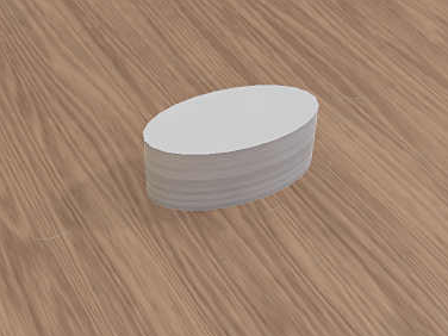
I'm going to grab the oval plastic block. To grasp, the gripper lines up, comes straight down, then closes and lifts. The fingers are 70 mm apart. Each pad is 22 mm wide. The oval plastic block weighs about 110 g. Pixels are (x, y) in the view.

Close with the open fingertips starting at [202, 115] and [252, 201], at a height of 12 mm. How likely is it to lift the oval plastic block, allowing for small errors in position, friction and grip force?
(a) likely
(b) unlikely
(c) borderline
a
